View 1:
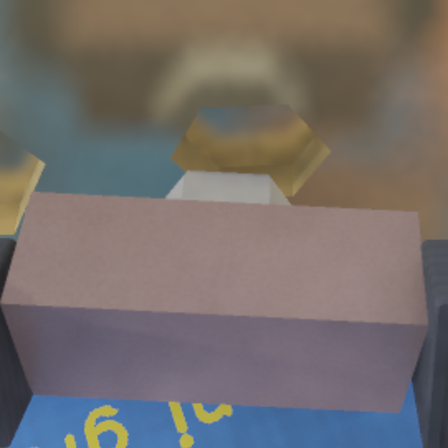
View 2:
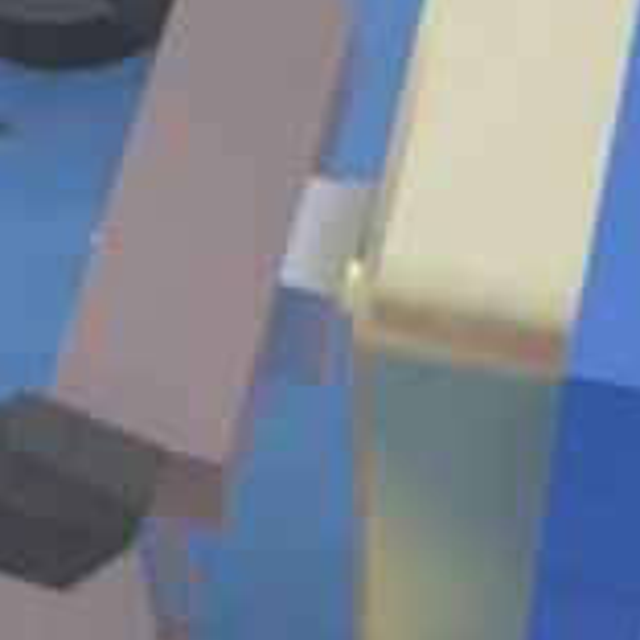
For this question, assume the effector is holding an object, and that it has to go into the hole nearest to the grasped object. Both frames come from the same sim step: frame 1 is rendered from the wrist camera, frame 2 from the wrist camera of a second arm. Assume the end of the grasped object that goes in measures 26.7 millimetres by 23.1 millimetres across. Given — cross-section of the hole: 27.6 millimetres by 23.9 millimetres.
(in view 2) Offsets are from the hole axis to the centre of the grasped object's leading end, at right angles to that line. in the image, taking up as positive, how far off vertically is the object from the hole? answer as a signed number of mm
+1.9 mm
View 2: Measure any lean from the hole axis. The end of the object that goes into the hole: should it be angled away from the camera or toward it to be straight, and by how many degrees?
Toward the camera, 2.7°
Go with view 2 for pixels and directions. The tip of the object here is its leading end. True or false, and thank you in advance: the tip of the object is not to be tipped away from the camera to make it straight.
True
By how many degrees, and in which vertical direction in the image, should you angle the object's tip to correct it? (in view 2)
3.7° up
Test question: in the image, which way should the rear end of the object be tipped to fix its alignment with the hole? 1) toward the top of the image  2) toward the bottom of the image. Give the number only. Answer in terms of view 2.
2
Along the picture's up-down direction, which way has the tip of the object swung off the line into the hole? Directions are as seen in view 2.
Downward
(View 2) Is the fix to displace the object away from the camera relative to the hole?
No
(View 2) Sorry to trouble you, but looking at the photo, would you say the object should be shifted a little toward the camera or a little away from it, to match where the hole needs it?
toward
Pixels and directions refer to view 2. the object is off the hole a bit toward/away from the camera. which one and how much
away, 4.8 mm
